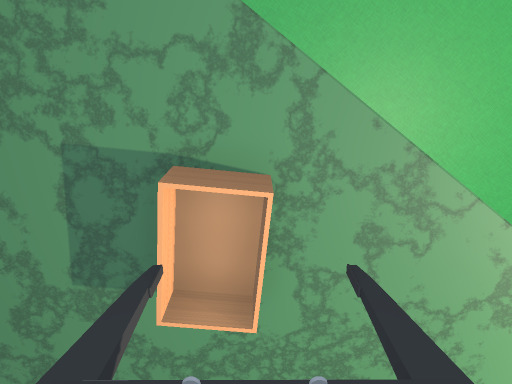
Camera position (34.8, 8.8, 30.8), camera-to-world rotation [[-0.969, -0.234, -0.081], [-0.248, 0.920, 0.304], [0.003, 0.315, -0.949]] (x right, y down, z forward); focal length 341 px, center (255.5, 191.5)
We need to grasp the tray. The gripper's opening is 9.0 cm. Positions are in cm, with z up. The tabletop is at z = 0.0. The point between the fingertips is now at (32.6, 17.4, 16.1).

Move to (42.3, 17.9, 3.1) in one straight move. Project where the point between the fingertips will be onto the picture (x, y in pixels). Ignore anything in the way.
(140, 166)

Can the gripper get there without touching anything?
Yes

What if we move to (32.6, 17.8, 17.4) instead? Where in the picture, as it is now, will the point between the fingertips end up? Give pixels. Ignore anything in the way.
(252, 290)

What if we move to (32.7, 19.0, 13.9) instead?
(245, 271)

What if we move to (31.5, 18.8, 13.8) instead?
(268, 271)
